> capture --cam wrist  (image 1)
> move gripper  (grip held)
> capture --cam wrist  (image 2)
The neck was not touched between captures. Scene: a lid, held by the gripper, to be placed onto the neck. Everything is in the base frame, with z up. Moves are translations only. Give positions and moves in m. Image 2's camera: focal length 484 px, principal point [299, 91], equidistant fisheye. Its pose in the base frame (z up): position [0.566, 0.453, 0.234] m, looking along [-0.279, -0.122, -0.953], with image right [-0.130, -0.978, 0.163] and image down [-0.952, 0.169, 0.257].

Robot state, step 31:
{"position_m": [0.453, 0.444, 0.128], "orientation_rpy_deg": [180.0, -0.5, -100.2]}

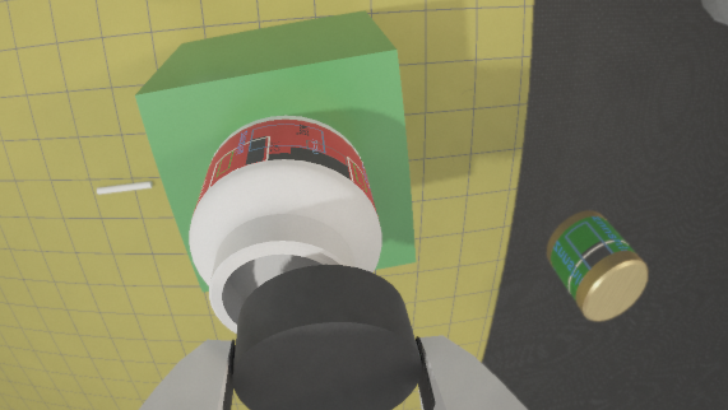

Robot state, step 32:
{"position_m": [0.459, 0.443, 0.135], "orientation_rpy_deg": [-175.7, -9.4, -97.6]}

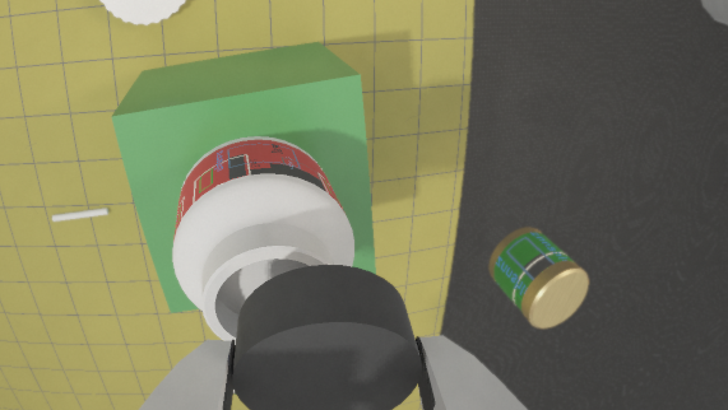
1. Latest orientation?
[-175.7, -9.4, -97.6]
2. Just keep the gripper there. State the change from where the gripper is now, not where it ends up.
[0.000, 0.000, 0.000]
